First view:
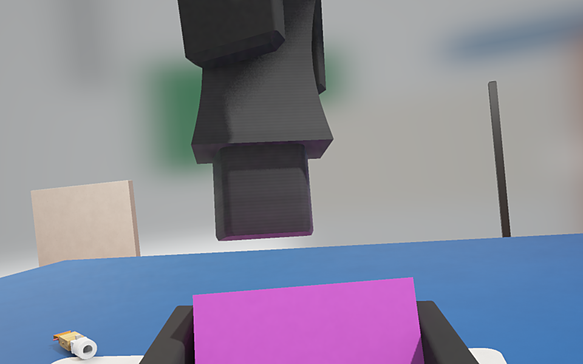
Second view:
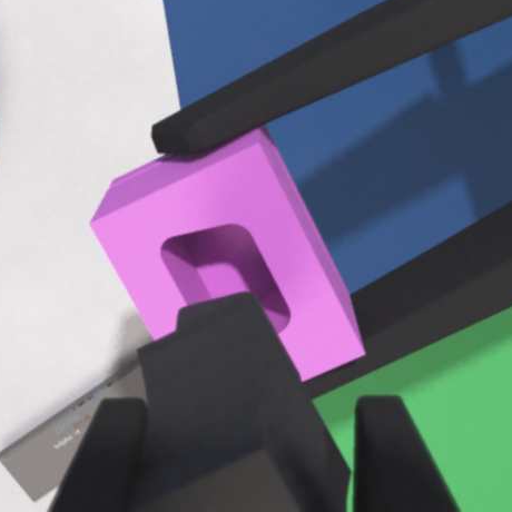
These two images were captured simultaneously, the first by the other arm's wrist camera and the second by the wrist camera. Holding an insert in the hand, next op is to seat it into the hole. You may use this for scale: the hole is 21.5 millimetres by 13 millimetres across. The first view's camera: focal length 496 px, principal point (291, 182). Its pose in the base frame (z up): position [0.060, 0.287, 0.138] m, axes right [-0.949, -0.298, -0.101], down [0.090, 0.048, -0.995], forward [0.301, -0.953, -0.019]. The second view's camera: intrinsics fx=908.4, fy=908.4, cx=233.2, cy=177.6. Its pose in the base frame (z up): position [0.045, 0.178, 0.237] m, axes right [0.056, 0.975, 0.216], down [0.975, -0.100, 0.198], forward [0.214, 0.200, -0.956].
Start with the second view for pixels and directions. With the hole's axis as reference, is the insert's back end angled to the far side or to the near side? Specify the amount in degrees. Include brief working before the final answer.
If it were straight, the insert would be seen about 26° from end-on
It's seen about 25° from end-on
Its back end leans 26 - 25 = 1° to the near side, so its tip points to the far side
Answer: near side, 1°

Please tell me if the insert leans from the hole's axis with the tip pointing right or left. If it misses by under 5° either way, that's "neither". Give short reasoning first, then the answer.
Tip at (243, 350)
30 mm back along its center line: (249, 480)
If it were straight, that would be at (240, 485)
The difference has a component of 8.8 px right
At about 9.95 px/mm, that's 8.8 / 9.95 = 0.9 mm
Its back end leans asin(0.9 / 30) = 2° that way, so its tip points left
Answer: neither

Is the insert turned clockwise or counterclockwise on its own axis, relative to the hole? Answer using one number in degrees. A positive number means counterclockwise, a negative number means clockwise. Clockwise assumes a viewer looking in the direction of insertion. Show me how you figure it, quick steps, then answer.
Across its tip, its midline runs from (210, 366) to (276, 334)
Matched to the hole, that would run from (209, 366) to (277, 334)
So it's rolled about 1° counterclockwise
Answer: 1

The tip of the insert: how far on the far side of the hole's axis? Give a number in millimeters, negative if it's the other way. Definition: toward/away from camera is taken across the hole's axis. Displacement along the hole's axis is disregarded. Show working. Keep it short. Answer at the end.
The second view: tip at (243, 350), hole at (229, 290)
The first view: tip at (266, 236), hole at (297, 288)
Let g be the gap along the axis, d the offset away from the second view's camera, and s the offset to the right in the second view
s ≈ 2.2 mm
In the second view it looks 7.8 mm out along the axis: 0.39 g + 0.92 d - 0.02 s = 7.8
In the first view it looks 9.9 mm out along the axis: 1.0 g - 0.01 d + 0.01 s = 9.9
Solving: g = 9.9 mm, d = 4.3 mm
Answer: 4.3

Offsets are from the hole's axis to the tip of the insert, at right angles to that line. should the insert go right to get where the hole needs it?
no

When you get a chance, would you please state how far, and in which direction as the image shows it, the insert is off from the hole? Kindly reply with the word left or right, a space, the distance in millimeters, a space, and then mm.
right 2.2 mm
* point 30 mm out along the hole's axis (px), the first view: (284, 132)
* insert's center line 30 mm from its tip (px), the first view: (257, 84)
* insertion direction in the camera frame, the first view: [0.08, 0.97, -0.22]
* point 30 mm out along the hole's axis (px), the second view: (223, 396)
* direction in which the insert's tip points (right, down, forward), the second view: [-0.01, -0.25, 0.97]
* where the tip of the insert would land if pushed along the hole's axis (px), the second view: (243, 319)
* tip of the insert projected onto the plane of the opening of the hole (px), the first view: (270, 290)
